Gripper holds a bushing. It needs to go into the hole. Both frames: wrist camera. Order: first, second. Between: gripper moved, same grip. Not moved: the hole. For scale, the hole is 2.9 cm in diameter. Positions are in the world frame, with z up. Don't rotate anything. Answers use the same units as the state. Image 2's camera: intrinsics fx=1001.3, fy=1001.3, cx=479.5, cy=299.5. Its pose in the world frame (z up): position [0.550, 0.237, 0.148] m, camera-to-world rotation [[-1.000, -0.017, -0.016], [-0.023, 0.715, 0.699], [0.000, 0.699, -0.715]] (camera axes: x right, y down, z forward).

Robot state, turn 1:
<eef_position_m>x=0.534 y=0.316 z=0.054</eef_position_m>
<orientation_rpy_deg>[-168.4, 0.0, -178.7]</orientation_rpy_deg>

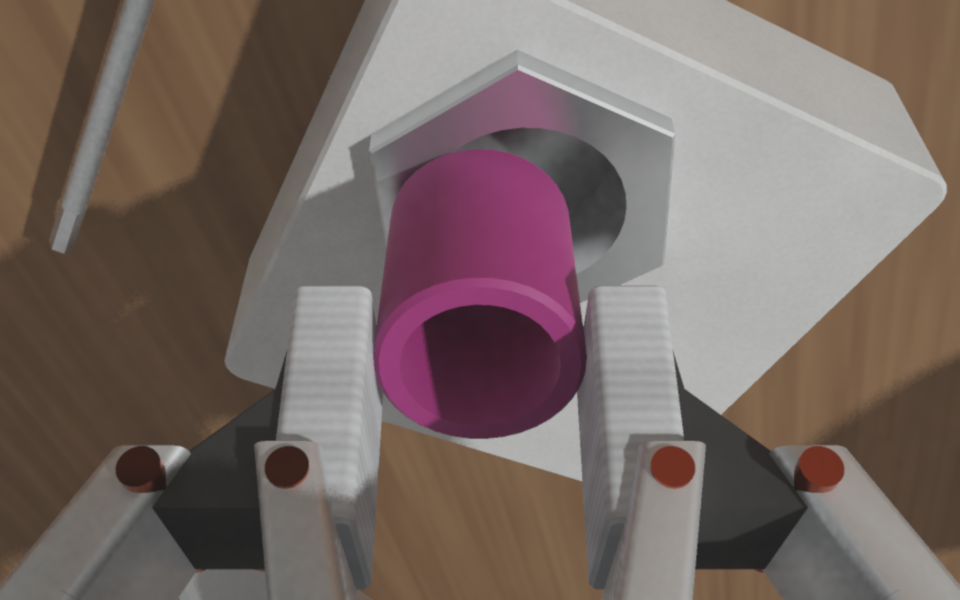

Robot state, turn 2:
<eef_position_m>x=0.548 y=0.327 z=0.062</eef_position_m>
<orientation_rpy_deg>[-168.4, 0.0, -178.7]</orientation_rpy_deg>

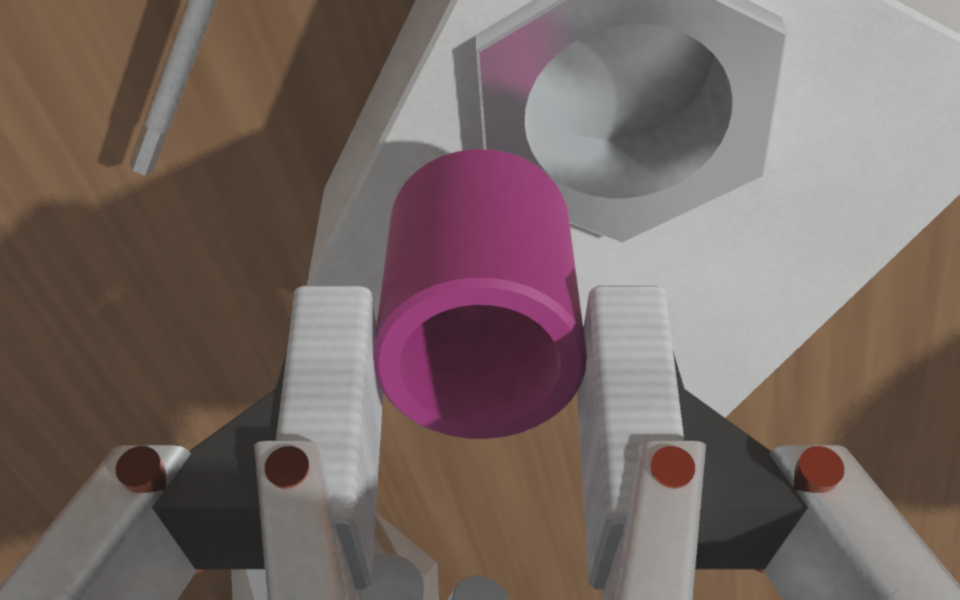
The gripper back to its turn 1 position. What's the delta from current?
x=-0.014 y=-0.011 z=-0.008
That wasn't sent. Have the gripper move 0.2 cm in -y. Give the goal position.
x=0.548 y=0.325 z=0.062
